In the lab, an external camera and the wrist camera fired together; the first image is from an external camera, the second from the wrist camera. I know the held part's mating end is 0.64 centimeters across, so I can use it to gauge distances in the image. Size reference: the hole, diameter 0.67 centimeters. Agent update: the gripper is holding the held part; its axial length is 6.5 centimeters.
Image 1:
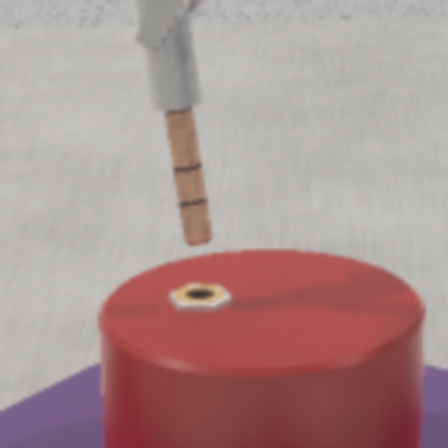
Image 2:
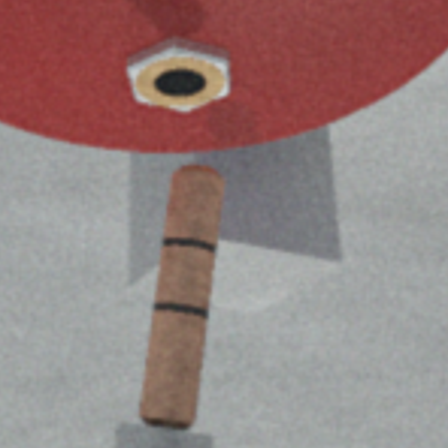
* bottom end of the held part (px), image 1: (199, 243)
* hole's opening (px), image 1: (200, 294)
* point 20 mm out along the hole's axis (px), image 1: (197, 209)
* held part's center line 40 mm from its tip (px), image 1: (170, 60)
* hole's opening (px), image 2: (180, 83)
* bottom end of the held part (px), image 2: (199, 170)
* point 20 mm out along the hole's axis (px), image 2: (182, 229)
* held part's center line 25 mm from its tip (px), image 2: (171, 383)
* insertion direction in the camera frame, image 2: [0.00, -0.91, 0.41]
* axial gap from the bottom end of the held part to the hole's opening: 12.8 mm
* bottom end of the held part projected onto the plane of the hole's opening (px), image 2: (196, 79)
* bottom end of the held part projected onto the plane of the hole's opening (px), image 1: (200, 297)
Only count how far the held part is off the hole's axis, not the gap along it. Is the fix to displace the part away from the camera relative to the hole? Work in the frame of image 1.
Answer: Yes
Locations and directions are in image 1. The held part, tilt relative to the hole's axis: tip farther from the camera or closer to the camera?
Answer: closer
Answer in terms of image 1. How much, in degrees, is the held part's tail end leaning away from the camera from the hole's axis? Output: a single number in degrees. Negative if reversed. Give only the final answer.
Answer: +11
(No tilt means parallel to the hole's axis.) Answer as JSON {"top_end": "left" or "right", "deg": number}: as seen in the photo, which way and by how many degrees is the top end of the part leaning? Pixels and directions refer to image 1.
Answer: {"top_end": "left", "deg": 7}
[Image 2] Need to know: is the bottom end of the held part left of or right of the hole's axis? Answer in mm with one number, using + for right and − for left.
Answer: +2.1
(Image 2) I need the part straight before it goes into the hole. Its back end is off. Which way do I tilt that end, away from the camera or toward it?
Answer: Toward the camera.
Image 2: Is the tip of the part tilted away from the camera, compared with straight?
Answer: No
